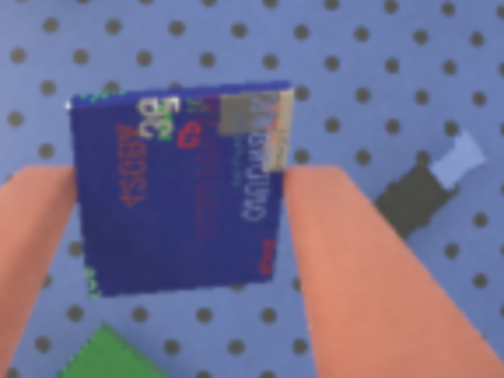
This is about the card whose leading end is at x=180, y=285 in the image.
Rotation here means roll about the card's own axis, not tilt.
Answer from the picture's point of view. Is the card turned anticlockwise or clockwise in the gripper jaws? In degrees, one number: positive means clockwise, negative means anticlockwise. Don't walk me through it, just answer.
-8.8
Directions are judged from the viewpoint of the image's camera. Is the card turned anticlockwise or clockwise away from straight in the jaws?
Anticlockwise
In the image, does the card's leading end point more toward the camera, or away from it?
Away
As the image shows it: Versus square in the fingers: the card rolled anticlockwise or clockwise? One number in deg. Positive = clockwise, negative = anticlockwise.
-8.8
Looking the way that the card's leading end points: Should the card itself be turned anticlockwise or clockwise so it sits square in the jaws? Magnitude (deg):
8.8° clockwise
